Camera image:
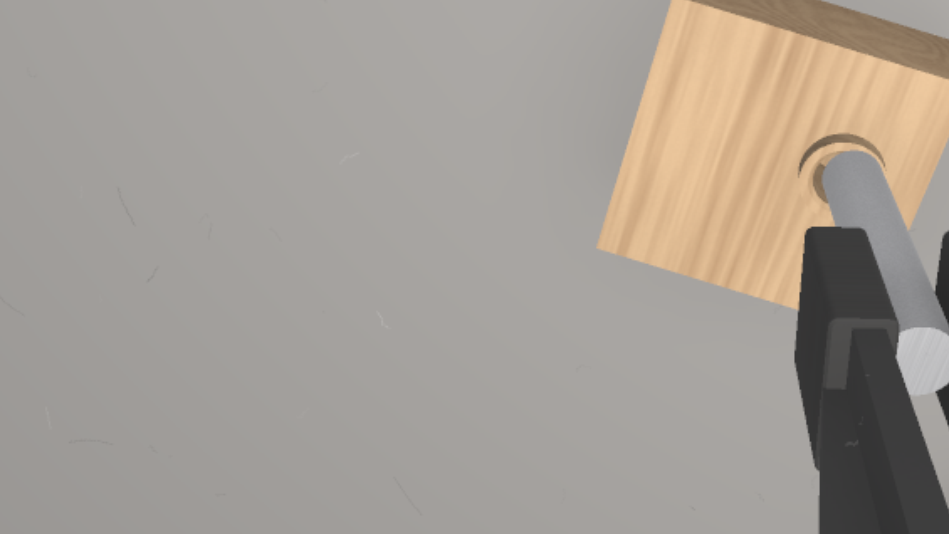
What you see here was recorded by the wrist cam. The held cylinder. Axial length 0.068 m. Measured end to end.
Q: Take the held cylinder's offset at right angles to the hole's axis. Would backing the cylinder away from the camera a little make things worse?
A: No
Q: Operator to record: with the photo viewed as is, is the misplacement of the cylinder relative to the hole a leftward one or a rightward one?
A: Rightward
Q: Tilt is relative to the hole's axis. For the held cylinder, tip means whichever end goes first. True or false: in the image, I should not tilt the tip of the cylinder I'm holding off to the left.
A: True
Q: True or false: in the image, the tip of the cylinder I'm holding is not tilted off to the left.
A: False
